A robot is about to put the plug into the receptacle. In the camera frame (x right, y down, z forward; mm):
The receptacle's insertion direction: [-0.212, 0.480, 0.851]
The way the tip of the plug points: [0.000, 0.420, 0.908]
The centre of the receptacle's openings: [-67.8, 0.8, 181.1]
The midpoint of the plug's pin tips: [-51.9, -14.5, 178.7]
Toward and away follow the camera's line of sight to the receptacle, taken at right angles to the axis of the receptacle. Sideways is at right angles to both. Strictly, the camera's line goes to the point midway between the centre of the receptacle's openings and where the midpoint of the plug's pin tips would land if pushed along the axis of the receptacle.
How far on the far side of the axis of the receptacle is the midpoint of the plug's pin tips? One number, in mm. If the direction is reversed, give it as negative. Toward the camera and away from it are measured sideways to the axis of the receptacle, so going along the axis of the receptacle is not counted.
8.1
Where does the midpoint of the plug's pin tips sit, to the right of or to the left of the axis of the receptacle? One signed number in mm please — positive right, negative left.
16.2
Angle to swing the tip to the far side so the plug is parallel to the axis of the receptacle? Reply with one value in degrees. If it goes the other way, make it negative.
-1
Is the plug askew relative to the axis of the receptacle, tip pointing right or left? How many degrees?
13° right
